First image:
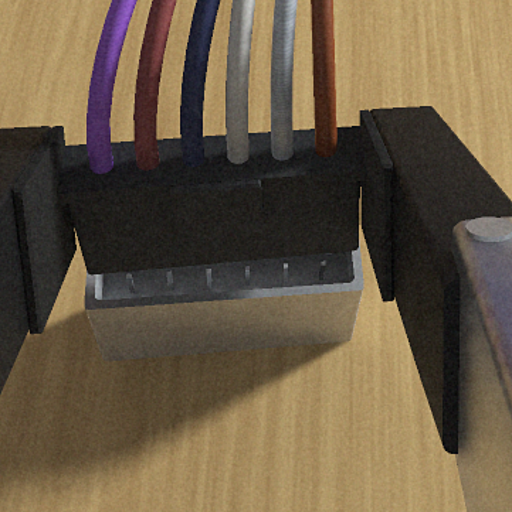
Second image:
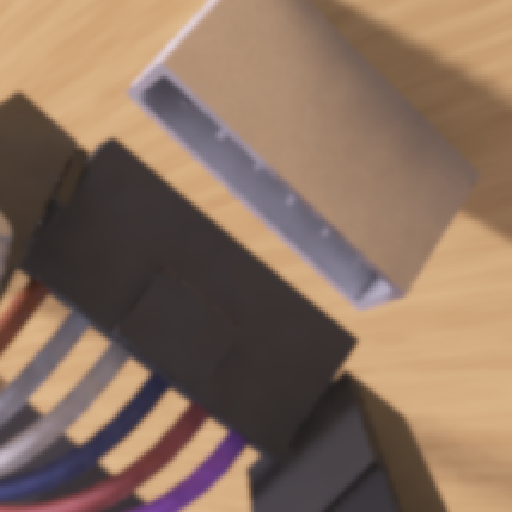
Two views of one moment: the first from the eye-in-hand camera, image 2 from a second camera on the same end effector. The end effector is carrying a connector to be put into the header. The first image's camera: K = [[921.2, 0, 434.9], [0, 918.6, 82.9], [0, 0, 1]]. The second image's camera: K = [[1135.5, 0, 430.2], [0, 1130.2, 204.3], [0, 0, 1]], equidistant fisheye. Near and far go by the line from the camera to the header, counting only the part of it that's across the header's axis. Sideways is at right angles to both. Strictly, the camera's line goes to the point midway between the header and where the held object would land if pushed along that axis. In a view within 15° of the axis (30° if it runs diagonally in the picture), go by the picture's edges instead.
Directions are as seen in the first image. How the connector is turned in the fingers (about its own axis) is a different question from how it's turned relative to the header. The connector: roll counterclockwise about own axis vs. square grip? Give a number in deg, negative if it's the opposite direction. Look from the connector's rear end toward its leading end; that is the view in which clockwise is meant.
0

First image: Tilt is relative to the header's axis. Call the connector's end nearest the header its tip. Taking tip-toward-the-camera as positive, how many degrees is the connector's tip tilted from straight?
13 degrees

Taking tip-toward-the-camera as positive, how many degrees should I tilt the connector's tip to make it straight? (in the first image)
-13 degrees

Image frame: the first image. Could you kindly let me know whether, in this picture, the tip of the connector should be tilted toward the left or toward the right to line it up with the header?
The tip should be tilted toward the left.

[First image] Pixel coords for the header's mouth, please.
(228, 265)

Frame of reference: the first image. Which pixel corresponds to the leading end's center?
(226, 241)

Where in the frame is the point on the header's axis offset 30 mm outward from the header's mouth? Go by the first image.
(223, 165)

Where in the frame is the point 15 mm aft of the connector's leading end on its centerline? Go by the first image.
(218, 172)

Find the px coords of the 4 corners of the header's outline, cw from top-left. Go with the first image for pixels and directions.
(98, 247), (349, 233), (354, 282), (94, 300)

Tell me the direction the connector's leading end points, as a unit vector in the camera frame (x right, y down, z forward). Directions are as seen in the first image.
[-0.07, 0.75, 0.65]

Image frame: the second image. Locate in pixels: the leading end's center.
(229, 243)

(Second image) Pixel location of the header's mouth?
(265, 194)

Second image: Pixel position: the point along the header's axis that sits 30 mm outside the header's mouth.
(127, 382)

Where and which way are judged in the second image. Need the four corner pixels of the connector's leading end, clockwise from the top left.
(98, 143), (113, 134), (362, 341), (334, 338)

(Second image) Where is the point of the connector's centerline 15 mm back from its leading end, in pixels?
(156, 343)

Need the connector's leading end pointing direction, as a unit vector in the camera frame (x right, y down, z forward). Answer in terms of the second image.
[0.53, -0.77, 0.35]

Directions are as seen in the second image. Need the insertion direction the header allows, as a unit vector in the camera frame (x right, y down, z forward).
[0.45, -0.70, 0.55]

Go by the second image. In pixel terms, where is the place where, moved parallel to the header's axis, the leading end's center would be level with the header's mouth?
(265, 195)

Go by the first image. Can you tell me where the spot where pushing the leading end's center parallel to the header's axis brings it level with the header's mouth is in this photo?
(227, 265)
